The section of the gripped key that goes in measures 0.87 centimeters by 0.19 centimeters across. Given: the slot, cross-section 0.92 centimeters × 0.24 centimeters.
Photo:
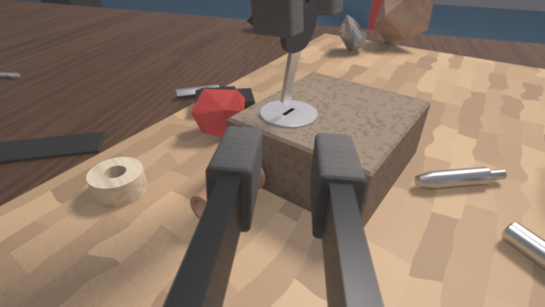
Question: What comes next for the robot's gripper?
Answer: Swing the gripped key's upper end 7° left, pivoting on its leading end. Roll it 3° clockwise, as seen from its upper end. Move the gripped key 1.7 mm right and 4.1 mm to the far side. Then push it straight in.
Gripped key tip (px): (285, 105)
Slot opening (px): (288, 111)
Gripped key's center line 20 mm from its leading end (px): (292, 65)
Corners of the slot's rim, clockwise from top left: (281, 114), (291, 107), (295, 109), (285, 115)
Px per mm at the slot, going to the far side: 0.9
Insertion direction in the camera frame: [-0.02, 0.83, 0.55]
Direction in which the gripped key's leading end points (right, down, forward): [-0.14, 0.82, 0.55]
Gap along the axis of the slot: 5.5 mm
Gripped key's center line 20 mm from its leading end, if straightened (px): (287, 64)
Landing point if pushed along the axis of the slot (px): (285, 115)
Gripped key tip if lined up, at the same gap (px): (289, 101)
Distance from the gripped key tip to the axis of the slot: 4.5 mm
